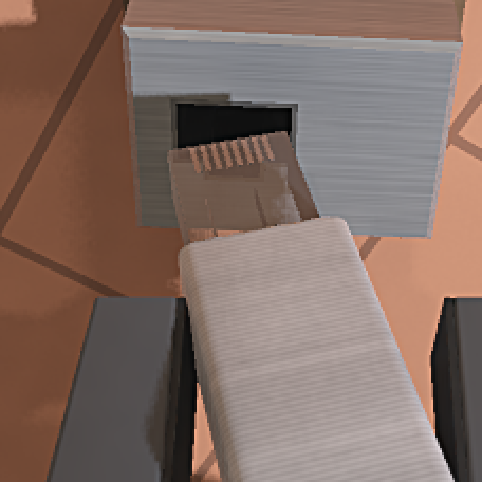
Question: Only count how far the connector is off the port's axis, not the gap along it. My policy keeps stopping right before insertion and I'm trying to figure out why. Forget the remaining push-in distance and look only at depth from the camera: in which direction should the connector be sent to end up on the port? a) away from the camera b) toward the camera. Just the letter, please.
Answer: a

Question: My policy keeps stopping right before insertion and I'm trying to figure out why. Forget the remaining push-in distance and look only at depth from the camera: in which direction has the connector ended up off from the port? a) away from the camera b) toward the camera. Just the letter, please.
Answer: b

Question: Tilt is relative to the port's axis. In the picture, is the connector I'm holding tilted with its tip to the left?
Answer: Yes

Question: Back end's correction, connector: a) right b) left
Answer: b

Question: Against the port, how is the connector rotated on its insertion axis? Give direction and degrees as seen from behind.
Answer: Anticlockwise 3°

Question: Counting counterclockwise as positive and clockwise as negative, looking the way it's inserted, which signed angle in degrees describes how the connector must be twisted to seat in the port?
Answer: -3°

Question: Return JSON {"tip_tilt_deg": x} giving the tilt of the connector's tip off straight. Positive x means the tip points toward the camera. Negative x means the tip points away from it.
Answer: {"tip_tilt_deg": 3}

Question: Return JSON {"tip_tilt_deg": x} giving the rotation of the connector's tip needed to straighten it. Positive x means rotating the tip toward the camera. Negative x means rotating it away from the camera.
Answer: {"tip_tilt_deg": -3}

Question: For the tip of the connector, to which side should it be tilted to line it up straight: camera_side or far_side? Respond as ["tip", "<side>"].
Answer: ["tip", "far_side"]
